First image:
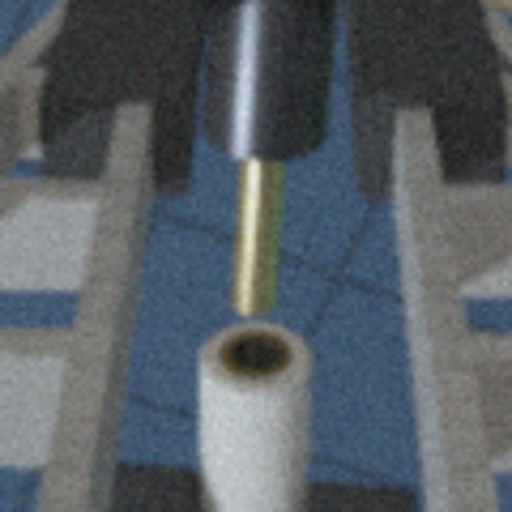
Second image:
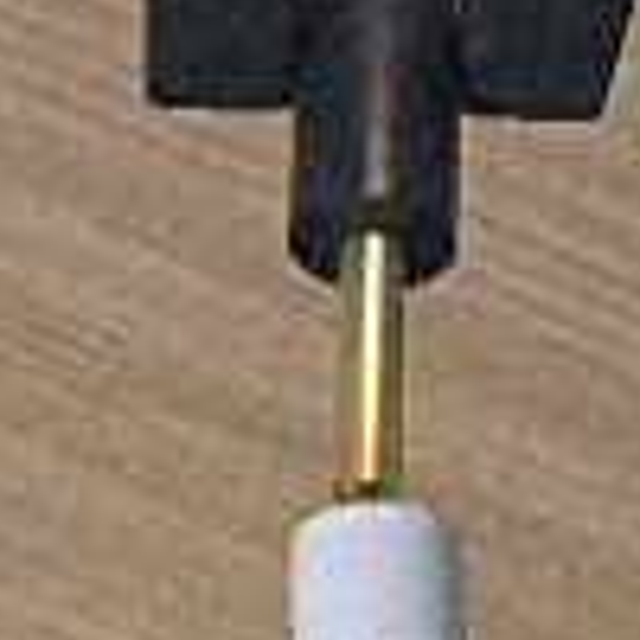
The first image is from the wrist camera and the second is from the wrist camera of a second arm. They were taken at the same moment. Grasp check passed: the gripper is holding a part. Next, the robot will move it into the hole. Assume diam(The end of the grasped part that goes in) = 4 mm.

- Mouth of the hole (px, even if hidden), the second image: (376, 536)
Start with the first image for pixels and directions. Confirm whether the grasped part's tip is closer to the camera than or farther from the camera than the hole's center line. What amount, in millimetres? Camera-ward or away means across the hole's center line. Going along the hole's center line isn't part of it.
Farther, 2.4 mm
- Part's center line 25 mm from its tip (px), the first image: (270, 53)
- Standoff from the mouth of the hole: 3.2 mm
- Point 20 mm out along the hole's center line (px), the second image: (367, 239)
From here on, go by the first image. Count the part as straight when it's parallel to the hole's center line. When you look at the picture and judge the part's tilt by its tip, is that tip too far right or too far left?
The tip is too far left.
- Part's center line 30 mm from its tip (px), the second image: (376, 86)
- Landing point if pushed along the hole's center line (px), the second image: (368, 555)
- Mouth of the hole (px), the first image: (255, 354)
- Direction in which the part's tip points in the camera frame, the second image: [-0.02, 0.90, -0.43]
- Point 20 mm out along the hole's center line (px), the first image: (257, 155)
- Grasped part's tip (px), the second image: (366, 505)
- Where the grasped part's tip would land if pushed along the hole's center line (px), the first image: (253, 336)
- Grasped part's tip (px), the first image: (253, 306)
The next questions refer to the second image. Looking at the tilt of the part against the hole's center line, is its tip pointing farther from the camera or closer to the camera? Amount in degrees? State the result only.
0°
